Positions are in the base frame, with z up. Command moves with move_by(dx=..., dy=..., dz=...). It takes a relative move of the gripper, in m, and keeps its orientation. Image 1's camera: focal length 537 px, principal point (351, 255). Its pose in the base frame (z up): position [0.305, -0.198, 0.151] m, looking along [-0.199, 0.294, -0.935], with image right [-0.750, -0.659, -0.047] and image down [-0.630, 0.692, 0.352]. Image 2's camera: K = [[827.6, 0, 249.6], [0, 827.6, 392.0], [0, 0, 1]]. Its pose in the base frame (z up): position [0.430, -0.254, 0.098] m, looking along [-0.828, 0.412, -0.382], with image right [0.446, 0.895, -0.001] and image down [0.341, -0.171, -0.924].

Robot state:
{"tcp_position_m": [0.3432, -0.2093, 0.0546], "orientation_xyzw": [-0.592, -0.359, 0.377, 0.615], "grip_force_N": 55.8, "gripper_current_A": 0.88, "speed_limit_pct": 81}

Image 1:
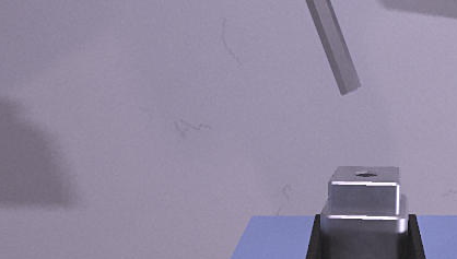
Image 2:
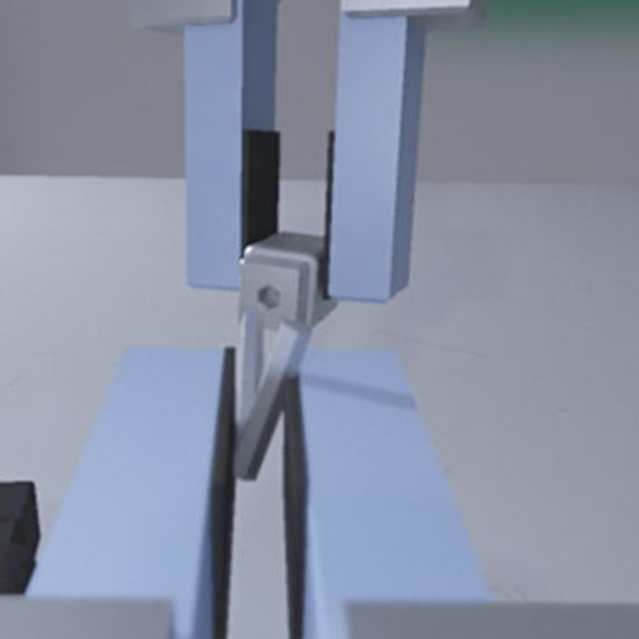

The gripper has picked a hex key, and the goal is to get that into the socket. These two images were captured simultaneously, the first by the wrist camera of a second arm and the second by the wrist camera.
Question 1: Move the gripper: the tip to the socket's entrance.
move_by(dx=-0.0115, dy=0.0091, dz=-0.0006)
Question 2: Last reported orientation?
[-0.592, -0.359, 0.377, 0.615]
